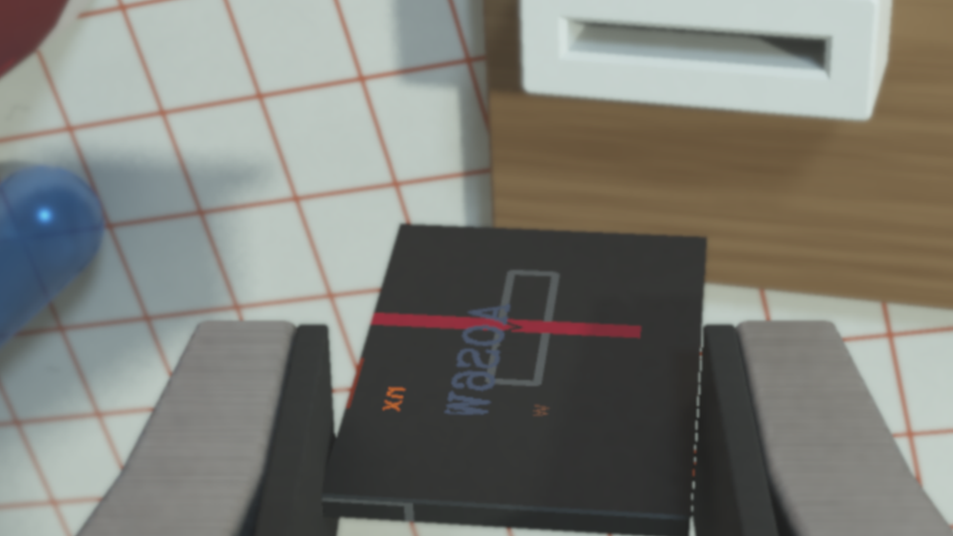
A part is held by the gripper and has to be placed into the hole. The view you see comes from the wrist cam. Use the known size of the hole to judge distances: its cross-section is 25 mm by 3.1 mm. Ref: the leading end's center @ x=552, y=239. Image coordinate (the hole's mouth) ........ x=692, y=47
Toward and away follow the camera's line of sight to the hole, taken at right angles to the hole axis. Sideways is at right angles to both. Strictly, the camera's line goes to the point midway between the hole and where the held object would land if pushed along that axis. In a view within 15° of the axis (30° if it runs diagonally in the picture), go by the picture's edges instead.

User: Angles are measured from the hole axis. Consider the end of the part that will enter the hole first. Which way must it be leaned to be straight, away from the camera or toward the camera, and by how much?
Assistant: Away from the camera, 2°
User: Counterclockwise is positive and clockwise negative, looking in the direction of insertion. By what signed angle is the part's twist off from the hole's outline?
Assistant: -2°
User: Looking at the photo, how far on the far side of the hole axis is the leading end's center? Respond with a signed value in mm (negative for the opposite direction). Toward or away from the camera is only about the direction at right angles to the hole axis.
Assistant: 2.1
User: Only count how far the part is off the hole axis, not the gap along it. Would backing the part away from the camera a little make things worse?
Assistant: Yes
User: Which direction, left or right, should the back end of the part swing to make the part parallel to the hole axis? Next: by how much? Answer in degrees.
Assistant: Left, 11°
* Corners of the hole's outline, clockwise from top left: x=565, y=22, x=825, y=41, x=823, y=73, x=565, y=53
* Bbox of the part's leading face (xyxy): [400, 221, 707, 257]
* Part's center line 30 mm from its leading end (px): x=506, y=497
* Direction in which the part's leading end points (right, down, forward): [0.12, -0.62, 0.78]
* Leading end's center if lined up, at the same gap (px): x=591, y=234
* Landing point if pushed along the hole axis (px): x=660, y=52
